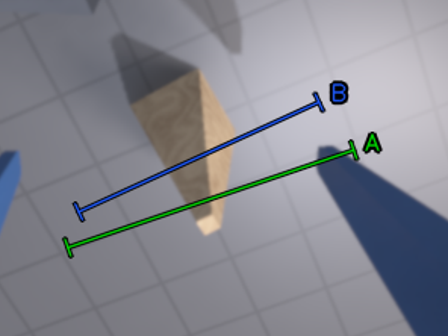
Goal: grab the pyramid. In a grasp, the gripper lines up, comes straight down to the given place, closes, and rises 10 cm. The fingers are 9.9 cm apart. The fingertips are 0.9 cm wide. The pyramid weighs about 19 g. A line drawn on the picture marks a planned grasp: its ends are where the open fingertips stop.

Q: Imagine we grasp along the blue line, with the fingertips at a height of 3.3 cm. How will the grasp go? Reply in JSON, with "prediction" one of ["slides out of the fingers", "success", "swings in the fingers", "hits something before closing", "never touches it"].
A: {"prediction": "success"}
